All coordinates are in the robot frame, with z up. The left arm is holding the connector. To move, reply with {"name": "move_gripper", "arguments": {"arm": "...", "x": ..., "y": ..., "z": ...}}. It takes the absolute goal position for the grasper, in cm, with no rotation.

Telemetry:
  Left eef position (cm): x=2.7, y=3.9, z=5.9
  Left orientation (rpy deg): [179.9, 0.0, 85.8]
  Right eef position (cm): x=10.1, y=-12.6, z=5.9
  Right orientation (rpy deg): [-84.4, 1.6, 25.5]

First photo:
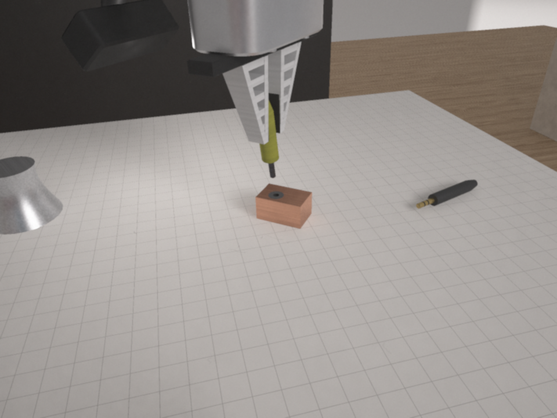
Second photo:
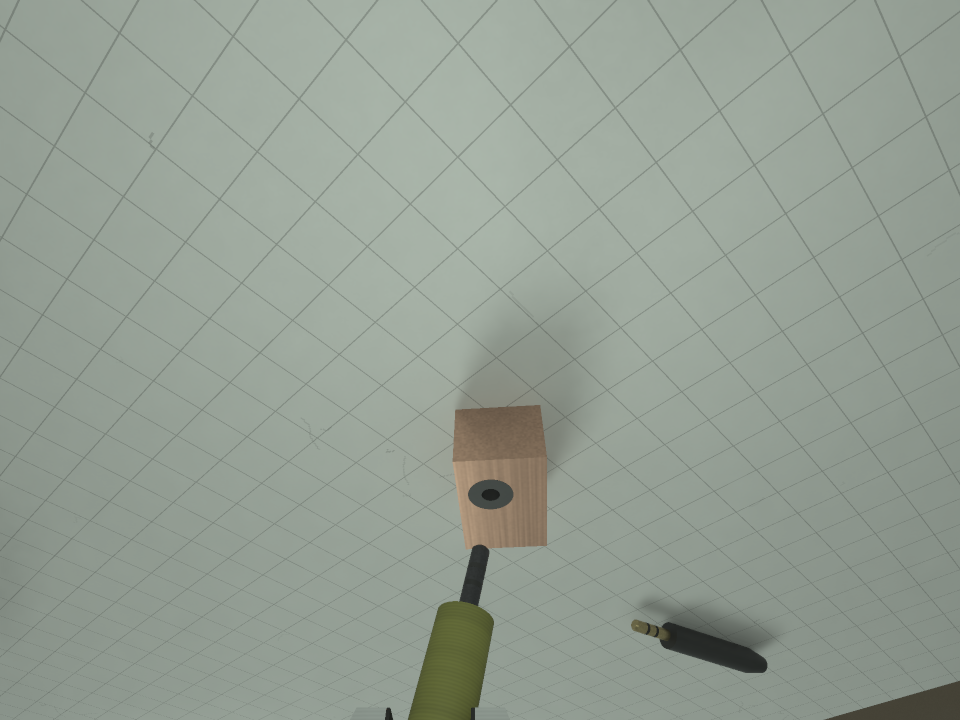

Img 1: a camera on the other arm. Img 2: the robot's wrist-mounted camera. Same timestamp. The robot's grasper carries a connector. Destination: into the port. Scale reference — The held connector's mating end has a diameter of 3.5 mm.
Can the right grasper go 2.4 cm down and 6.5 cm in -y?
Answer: {"name": "move_gripper", "arguments": {"arm": "right", "x": 10.1, "y": -19.1, "z": 3.5}}

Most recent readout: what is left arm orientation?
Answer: [179.9, 0.0, 85.8]
